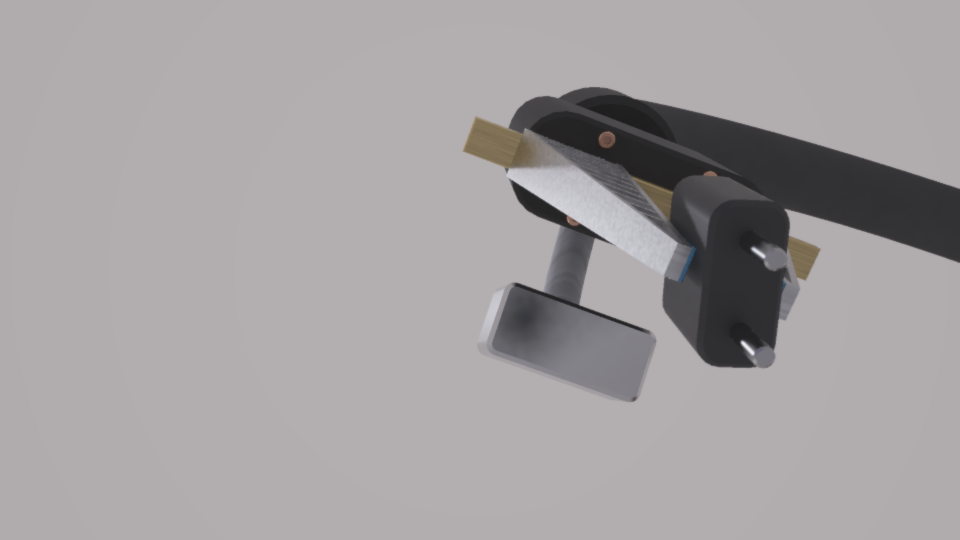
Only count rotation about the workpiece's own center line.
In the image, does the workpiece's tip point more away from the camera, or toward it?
toward
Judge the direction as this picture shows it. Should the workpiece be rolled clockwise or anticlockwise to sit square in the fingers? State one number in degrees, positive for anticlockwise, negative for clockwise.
-18
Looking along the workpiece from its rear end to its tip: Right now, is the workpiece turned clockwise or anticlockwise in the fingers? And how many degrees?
18° clockwise
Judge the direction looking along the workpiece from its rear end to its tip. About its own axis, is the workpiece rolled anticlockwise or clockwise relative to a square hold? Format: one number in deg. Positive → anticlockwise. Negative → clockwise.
-18
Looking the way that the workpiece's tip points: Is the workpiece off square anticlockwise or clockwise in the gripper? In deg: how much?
18° clockwise
